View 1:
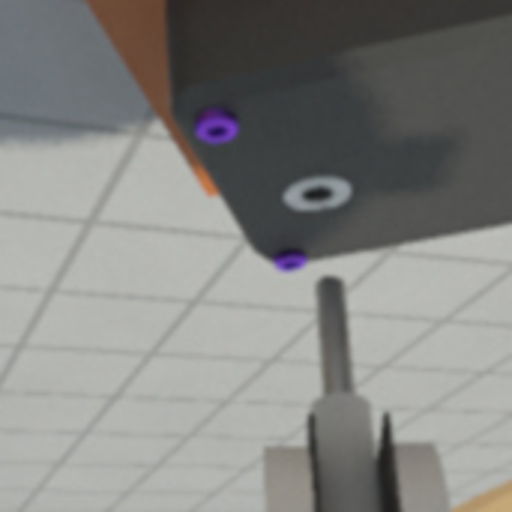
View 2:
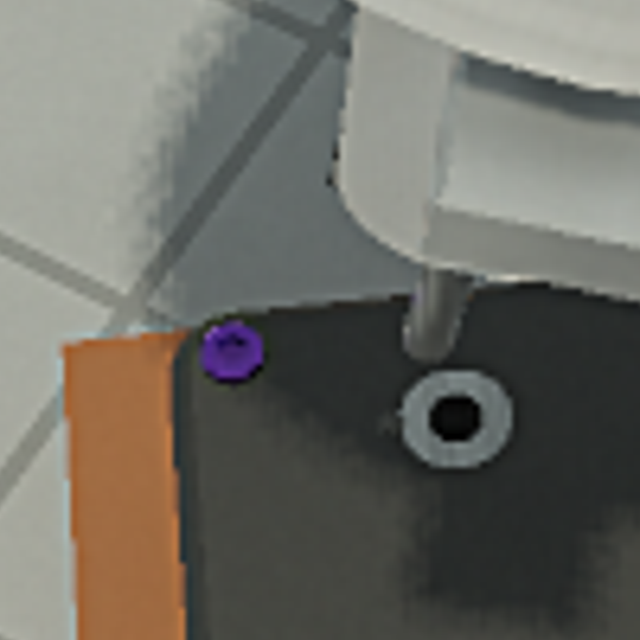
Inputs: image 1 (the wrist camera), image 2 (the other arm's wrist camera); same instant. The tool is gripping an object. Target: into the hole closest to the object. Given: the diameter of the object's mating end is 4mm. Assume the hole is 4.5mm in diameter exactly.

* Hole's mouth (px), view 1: (317, 194)
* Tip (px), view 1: (329, 281)
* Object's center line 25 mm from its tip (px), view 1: (344, 464)
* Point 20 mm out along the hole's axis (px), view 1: (337, 335)
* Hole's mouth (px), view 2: (456, 418)
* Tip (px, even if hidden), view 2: (425, 344)
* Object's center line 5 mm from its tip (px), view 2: (436, 310)
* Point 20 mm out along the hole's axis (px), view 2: (448, 290)
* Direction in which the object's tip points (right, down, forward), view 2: [-0.19, 0.56, 0.81]
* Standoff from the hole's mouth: 11.8 mm
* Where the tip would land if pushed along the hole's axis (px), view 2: (431, 418)
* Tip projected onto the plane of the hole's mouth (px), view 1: (318, 201)

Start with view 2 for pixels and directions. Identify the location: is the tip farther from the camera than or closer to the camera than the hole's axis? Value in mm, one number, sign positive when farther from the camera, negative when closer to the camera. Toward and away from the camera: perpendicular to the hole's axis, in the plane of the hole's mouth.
0.2

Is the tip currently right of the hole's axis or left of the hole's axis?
Left

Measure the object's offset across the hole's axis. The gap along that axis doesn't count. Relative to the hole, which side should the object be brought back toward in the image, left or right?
Right

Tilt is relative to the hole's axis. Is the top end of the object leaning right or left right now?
Right

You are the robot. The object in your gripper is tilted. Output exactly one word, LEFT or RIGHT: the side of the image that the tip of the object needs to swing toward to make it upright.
RIGHT

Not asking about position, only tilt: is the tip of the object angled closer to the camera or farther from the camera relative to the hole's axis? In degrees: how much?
Closer, 2 degrees

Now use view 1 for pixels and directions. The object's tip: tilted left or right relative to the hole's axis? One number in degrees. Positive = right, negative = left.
2

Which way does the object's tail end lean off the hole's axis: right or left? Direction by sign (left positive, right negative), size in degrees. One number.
2
